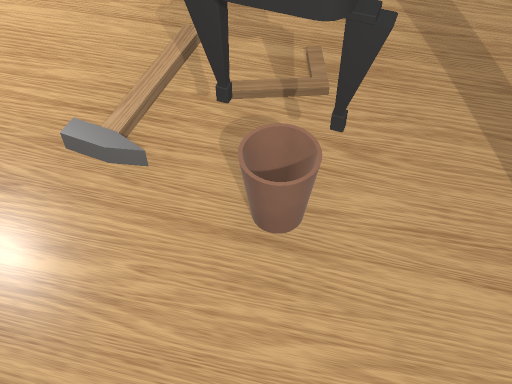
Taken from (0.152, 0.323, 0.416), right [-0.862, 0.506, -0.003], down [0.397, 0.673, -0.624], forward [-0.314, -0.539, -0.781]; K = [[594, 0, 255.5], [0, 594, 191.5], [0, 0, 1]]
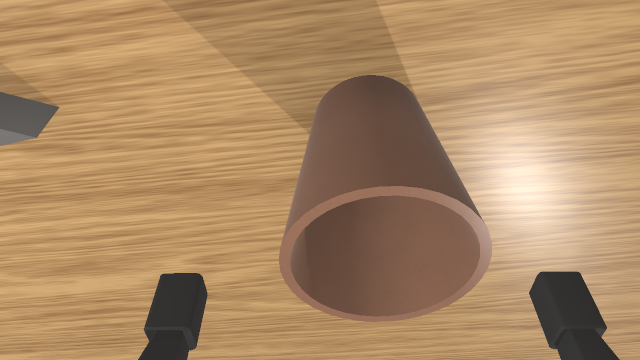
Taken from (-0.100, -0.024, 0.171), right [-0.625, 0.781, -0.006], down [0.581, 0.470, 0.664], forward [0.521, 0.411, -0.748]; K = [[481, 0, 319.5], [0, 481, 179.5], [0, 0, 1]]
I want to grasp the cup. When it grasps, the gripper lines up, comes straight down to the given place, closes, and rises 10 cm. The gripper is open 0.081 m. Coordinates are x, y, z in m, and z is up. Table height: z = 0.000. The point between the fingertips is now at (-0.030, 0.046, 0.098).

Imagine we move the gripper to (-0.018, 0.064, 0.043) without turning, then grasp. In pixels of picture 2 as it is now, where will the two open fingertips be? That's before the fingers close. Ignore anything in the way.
(260, 192) and (483, 191)

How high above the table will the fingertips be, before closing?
0.043 m

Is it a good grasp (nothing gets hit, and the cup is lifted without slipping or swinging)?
Yes
